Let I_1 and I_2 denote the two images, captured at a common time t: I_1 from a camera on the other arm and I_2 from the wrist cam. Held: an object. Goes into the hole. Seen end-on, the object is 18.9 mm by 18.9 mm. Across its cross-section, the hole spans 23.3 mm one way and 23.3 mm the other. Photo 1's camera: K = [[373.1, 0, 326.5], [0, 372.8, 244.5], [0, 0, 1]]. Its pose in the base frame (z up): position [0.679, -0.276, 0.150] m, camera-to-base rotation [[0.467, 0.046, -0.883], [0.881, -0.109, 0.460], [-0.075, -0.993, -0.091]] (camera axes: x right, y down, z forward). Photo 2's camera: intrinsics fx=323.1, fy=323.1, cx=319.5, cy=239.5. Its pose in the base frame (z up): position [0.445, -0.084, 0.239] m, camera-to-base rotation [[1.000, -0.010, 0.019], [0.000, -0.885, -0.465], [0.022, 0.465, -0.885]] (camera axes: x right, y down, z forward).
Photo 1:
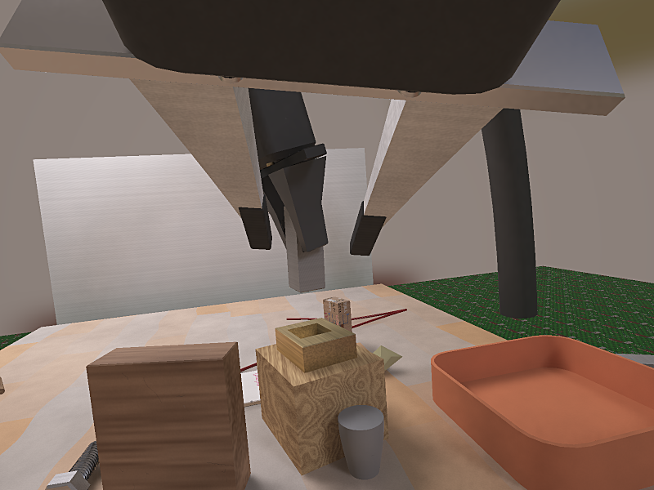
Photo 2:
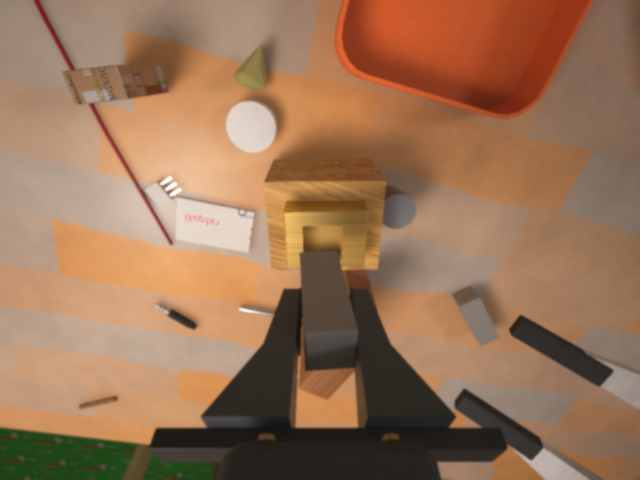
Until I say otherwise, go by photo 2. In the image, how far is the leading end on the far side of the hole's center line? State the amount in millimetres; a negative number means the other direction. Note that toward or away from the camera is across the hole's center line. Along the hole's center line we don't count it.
-2

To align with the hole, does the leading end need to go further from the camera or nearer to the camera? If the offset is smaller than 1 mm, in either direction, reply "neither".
further

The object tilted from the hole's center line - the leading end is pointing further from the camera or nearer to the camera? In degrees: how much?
0.3° nearer

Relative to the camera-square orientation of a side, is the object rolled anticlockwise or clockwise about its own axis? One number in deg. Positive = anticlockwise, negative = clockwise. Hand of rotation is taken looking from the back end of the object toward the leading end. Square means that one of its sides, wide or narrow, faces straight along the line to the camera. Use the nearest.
-6.9

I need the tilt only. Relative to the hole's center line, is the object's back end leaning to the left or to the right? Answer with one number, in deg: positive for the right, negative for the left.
3.5

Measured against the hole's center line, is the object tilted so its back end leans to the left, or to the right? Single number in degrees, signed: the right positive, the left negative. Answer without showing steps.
3.5
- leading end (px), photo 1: (306, 287)
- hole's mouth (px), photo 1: (309, 330)
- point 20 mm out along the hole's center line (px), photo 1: (307, 301)
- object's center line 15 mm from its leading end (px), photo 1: (305, 266)
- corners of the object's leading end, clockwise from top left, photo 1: (290, 287), (312, 283), (324, 288), (300, 292)
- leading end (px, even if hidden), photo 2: (318, 266)
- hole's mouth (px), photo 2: (322, 243)
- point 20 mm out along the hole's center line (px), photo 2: (323, 261)
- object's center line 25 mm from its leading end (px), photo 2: (322, 297)
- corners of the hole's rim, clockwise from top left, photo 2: (302, 226), (342, 225), (341, 260), (303, 260)
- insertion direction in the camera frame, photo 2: [-0.02, -0.46, 0.89]
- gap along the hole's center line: 29 mm
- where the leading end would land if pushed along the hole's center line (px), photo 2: (317, 240)
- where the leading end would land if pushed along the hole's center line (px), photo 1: (310, 328)
